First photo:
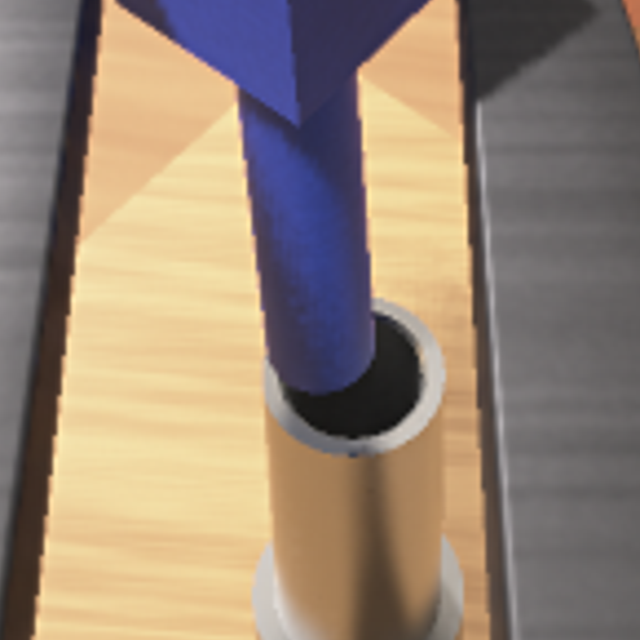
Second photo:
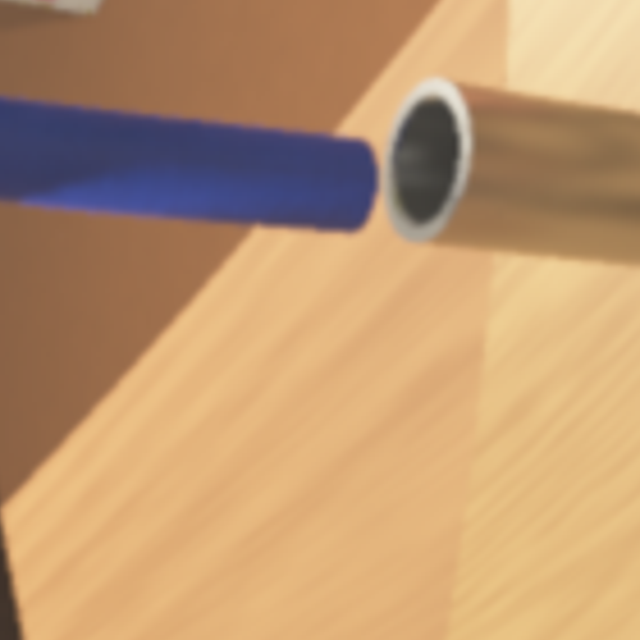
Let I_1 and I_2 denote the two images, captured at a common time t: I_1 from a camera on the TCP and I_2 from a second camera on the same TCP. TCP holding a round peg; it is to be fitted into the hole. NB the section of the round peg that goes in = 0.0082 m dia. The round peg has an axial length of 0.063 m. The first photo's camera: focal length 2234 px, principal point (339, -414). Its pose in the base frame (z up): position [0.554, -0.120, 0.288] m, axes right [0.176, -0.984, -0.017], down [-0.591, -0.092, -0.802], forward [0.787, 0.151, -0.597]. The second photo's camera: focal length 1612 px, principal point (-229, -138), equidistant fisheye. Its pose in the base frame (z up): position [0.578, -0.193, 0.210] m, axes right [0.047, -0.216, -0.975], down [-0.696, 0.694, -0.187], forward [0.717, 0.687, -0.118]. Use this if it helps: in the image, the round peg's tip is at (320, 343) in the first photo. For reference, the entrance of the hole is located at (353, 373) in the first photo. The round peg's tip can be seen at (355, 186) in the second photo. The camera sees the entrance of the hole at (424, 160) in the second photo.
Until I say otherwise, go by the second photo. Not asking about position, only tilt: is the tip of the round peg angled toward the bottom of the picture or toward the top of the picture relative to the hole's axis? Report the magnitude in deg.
up, 2°

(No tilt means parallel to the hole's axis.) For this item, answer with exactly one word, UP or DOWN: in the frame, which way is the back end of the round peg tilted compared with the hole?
DOWN
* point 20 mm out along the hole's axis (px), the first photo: (349, 206)
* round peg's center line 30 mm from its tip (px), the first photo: (296, 79)
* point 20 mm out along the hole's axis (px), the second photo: (216, 130)
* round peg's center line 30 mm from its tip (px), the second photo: (18, 151)
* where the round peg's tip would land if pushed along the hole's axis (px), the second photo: (417, 194)
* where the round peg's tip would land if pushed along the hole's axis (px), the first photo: (322, 392)

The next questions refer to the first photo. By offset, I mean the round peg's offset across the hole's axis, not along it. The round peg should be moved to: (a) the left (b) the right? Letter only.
b

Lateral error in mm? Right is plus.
-2.4 mm
